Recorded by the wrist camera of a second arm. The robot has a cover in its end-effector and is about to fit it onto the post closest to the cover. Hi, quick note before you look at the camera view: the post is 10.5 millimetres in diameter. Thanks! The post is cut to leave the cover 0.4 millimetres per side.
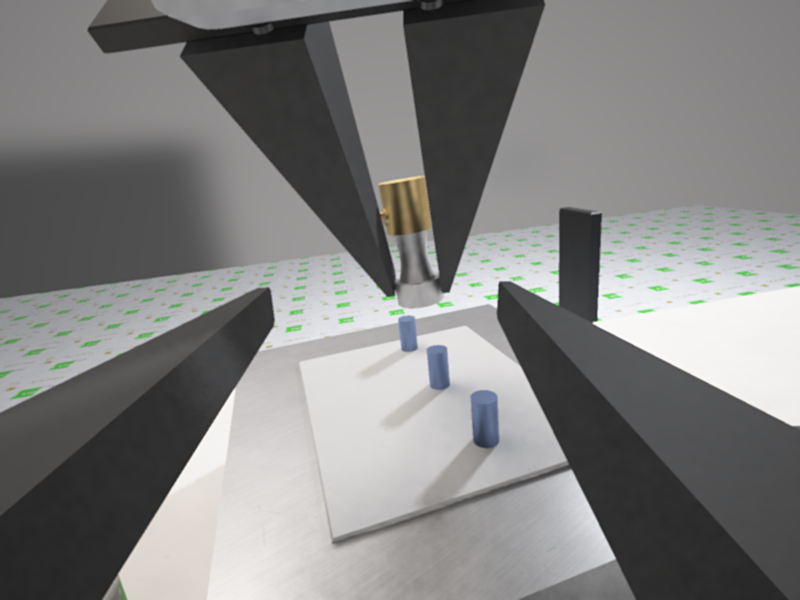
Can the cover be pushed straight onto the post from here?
Not yet. Tilt the cover's back end 4° to the right, pivoting on its lower end. Move the cover 5.5 mm to the right and 1.9 mm away from the viewer. Then push it straight on.
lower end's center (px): (421, 300)
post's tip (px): (436, 349)
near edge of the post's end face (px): (437, 353)
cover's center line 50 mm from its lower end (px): (403, 192)
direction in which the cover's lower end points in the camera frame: [0.16, 0.94, 0.30]
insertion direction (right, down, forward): [0.10, 0.95, 0.31]
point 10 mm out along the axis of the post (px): (435, 330)
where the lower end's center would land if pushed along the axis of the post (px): (425, 351)
